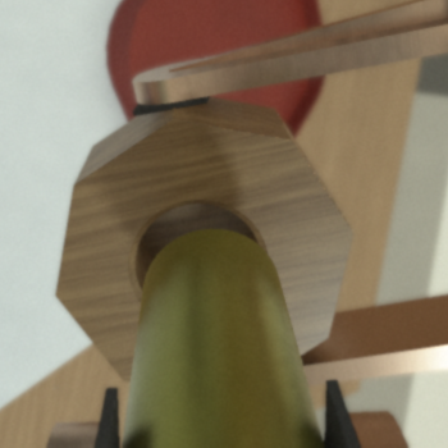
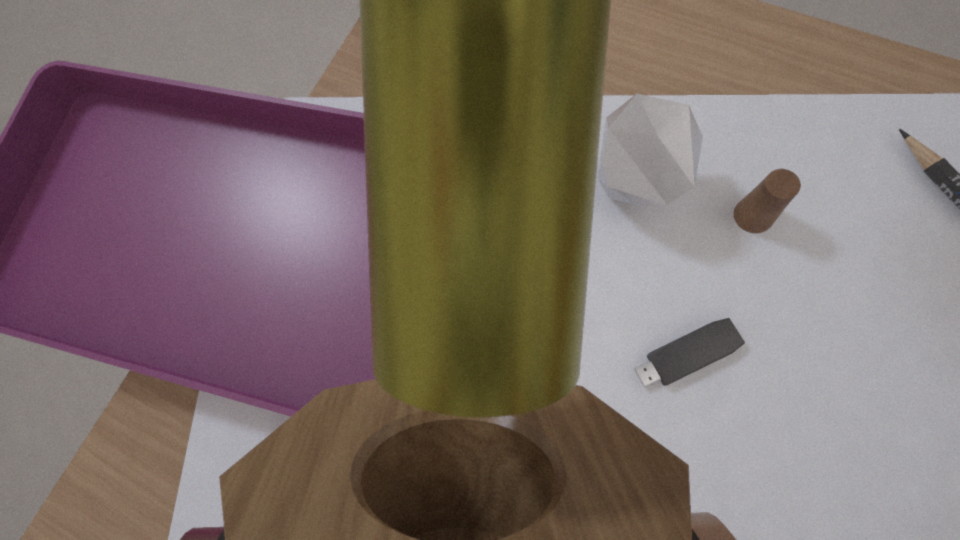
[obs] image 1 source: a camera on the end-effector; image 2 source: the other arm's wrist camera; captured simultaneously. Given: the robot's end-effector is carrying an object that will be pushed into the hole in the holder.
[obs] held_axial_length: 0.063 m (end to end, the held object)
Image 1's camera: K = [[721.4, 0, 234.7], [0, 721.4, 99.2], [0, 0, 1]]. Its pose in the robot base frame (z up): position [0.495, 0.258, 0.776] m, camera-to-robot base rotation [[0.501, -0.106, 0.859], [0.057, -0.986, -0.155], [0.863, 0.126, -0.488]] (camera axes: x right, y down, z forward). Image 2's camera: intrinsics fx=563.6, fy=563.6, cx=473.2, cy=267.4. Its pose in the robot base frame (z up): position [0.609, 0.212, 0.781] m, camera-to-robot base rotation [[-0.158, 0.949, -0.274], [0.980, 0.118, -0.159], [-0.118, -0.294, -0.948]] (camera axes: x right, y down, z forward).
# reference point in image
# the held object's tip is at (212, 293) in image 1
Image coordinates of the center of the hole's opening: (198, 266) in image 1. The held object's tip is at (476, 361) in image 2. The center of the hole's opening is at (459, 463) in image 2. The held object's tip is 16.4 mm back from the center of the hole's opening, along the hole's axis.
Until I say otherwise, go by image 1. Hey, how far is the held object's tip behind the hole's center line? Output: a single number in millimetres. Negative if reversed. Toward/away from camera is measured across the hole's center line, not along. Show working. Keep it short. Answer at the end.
Image 1: tip at (212, 293), hole at (198, 266)
Image 2: tip at (476, 361), hole at (459, 463)
Let g be the gap along the axis, d the offset away from image 1's camera, and s the offset to the right in image 1
s ≈ 2.3 mm
In image 1 it looks 4.9 mm out along the axis: 0.42 g + 0.91 d - 0.02 s = 4.9
In image 2 it looks 11.7 mm out along the axis: 0.81 g + 0.06 d - 0.59 s = 11.7
Solving: g = 16.3 mm, d = -2.1 mm
Answer: -2.1
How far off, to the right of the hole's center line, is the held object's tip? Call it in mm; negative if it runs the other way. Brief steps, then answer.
Tip at (212, 293), hole at (198, 266)
Gap along the axis ≈ 16.4 mm
Pushed straight in, it lands at (209, 256)
Its miss has a component of 11.5 px to the right
Scale that way ≈ 4.93 px/mm
Offset = 11.5 / 4.93 = 2.3 mm
Answer: 2.3
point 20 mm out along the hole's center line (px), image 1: (200, 315)
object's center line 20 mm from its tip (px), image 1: (216, 354)
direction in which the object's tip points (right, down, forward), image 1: [-0.06, -0.20, 0.98]
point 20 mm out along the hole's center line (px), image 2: (461, 325)
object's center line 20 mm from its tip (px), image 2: (480, 198)
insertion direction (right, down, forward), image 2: [-0.02, 0.96, 0.29]
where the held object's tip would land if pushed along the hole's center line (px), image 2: (473, 475)
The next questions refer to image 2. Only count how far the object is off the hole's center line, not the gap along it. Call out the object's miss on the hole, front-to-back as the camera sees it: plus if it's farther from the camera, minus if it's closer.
-2.5 mm
